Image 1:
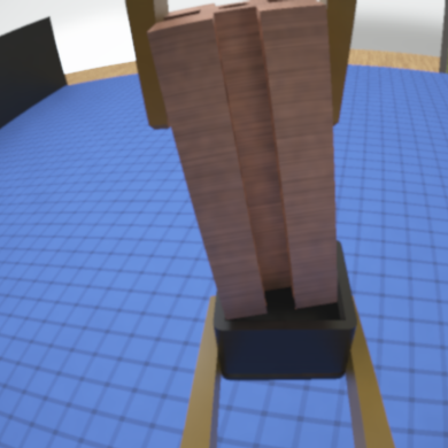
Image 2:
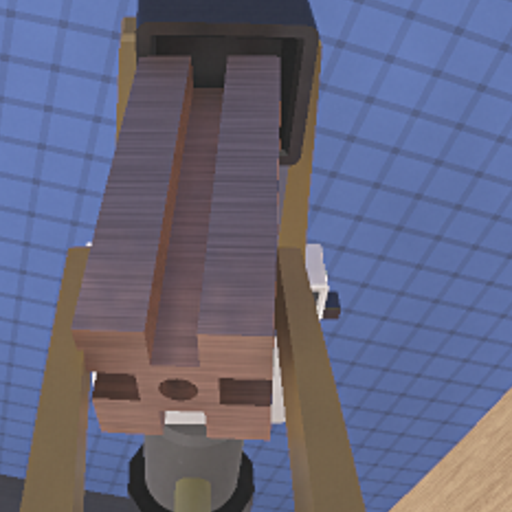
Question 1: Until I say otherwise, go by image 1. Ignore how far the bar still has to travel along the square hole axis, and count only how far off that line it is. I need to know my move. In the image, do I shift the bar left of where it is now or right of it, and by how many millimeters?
Right of it, 2.6 mm

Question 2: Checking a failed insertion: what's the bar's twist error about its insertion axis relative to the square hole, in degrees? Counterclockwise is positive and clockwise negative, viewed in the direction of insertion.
6°

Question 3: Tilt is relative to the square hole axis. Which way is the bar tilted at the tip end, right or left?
Right

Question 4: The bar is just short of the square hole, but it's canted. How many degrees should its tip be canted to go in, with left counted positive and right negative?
+7°

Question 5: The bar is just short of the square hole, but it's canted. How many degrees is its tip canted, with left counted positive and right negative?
-7°

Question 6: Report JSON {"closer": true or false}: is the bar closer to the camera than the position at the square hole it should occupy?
{"closer": true}

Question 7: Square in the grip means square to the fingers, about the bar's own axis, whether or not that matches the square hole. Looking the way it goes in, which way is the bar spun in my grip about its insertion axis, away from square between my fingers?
Counterclockwise

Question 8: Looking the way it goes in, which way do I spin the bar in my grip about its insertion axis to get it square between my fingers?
Clockwise
